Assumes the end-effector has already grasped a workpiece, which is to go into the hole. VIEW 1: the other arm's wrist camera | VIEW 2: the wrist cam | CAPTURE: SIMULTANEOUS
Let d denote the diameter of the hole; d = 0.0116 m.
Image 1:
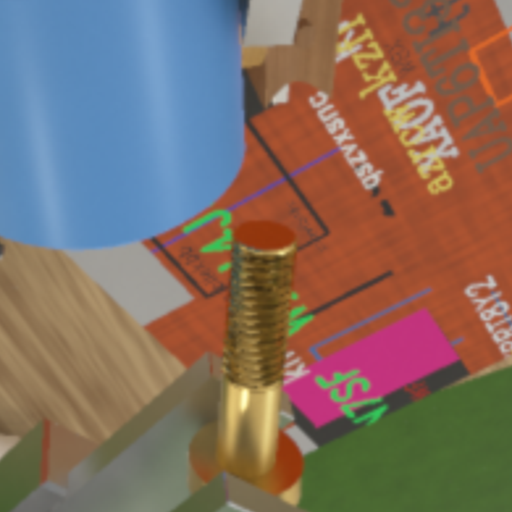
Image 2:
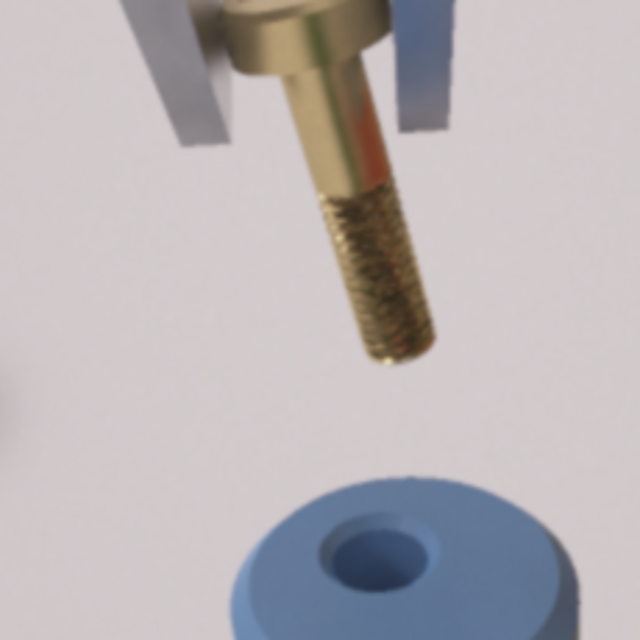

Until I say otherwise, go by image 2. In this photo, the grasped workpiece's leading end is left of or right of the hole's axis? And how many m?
right, 0.004 m
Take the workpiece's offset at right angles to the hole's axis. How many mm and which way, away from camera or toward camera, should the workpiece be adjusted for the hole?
20 mm toward the camera.
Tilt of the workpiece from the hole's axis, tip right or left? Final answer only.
right
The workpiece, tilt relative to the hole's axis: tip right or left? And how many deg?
right, 11°
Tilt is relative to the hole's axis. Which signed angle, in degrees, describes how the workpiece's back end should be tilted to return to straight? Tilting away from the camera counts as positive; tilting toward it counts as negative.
+7°
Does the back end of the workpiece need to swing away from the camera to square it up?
Yes
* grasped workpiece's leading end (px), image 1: (264, 234)
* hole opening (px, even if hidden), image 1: (121, 172)
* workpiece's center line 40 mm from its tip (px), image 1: (246, 446)
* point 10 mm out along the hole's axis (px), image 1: (128, 229)
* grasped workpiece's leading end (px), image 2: (401, 343)
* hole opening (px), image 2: (379, 550)
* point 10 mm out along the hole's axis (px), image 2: (373, 479)
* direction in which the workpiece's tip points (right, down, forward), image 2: [0.24, 0.85, 0.47]
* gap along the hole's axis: 0.017 m
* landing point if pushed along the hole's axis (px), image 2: (407, 454)
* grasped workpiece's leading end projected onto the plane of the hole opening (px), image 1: (262, 141)
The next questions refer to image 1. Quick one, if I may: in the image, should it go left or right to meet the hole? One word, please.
left
